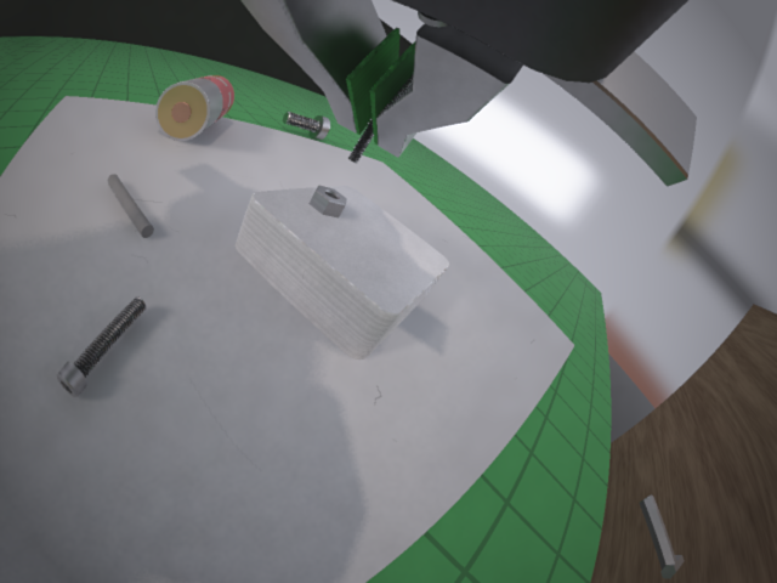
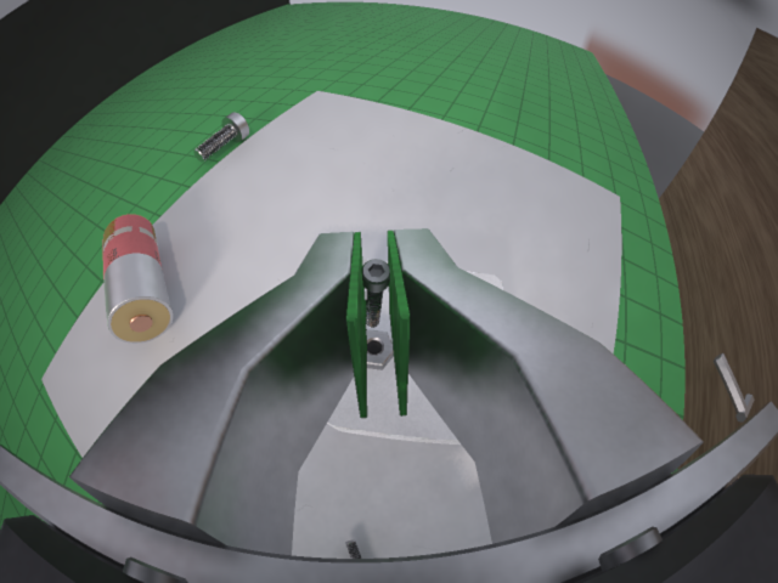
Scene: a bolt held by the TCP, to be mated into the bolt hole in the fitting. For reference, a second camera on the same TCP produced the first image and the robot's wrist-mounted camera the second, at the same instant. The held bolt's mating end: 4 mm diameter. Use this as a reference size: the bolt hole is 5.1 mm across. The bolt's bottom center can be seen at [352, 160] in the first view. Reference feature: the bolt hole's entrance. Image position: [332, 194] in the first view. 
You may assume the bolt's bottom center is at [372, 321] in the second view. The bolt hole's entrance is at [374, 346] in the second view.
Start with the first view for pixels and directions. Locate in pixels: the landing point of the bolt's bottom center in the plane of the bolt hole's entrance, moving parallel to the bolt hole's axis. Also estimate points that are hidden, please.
[335, 193]

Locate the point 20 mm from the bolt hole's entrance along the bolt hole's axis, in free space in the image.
[358, 145]

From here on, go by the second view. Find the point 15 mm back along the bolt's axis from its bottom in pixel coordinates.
[374, 298]

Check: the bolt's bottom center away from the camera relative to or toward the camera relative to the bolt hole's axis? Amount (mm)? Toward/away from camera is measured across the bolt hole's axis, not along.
3 mm away

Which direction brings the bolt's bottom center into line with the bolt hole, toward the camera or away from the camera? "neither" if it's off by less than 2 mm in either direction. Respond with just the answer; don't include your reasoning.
Toward

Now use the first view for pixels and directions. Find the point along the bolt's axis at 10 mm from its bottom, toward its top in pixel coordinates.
[367, 136]

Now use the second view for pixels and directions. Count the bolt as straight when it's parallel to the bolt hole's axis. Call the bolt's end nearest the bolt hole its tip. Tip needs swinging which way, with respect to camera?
Toward the camera.

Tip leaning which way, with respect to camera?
Away from the camera.

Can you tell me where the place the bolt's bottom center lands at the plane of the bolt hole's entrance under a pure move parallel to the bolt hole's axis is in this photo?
[373, 338]

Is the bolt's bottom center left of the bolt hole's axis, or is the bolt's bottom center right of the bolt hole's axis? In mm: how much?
0 mm

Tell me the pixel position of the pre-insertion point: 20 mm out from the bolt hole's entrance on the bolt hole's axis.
[372, 321]

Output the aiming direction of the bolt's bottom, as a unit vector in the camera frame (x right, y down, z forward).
[-0.07, 0.48, 0.88]

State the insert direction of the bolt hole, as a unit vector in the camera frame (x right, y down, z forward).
[-0.01, 0.52, 0.86]

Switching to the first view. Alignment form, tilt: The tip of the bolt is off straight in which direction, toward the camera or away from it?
The tip is off straight by 3° away from the camera.

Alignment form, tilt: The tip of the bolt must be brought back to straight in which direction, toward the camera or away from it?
The tip must be brought back 3° toward the camera.
